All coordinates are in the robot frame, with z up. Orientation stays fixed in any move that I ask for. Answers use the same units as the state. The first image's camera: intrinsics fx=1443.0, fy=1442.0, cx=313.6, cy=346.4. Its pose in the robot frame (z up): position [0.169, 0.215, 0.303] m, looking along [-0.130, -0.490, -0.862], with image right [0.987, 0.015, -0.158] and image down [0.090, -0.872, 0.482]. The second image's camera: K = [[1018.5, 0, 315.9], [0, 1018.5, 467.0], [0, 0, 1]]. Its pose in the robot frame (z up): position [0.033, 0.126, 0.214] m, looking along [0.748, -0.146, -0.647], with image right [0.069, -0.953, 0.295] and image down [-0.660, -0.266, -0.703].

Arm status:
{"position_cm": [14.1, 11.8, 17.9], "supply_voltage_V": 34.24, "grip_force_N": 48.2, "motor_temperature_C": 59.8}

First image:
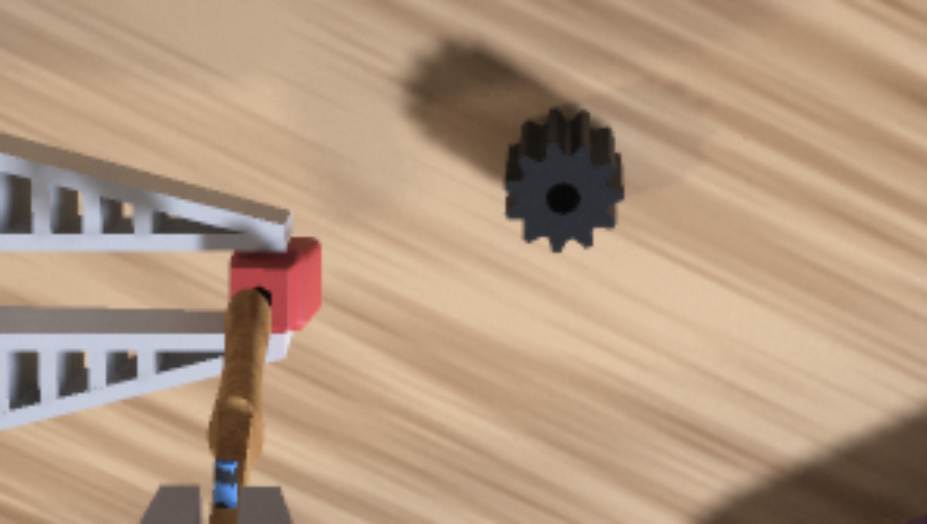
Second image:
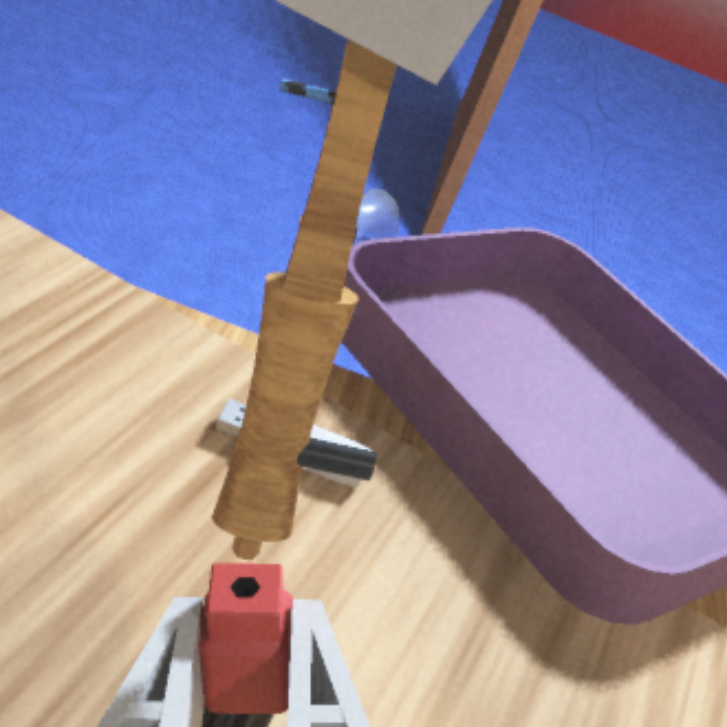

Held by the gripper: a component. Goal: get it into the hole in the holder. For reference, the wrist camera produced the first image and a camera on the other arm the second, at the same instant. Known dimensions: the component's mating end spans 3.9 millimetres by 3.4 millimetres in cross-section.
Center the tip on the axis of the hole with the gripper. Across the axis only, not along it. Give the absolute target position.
[14.1, 11.8, 17.9]
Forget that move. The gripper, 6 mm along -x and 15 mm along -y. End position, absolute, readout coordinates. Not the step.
[13.5, 10.3, 17.9]
